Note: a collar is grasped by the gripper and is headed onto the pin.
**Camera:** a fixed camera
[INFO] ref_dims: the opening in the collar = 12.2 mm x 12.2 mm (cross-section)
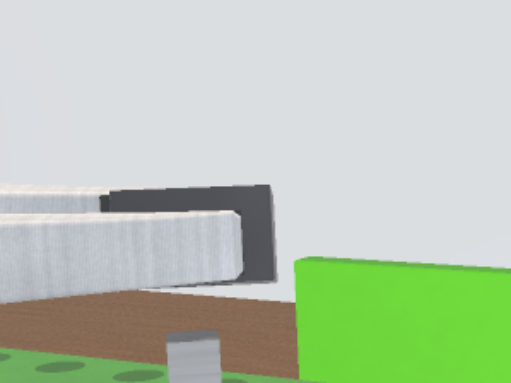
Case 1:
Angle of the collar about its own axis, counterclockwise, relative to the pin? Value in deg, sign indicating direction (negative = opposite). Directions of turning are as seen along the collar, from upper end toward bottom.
-5
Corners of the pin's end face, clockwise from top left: [165, 332], [216, 329], [219, 339], [166, 343]
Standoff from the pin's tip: 12.0 mm
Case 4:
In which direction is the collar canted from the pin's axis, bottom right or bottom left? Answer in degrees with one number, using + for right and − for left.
-1
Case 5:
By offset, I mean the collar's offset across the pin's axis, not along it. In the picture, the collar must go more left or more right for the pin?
More left
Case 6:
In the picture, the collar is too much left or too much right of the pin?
Too much right
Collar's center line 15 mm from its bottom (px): [197, 219]
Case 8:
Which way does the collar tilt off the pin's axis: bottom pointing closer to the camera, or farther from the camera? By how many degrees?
11 degrees closer
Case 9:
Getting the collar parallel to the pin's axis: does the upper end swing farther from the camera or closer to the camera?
Closer
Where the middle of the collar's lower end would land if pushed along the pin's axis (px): [203, 337]
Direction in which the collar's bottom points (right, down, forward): [0.05, 1.00, 0.01]
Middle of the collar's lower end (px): [200, 285]
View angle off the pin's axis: 78 degrees
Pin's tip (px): [192, 336]
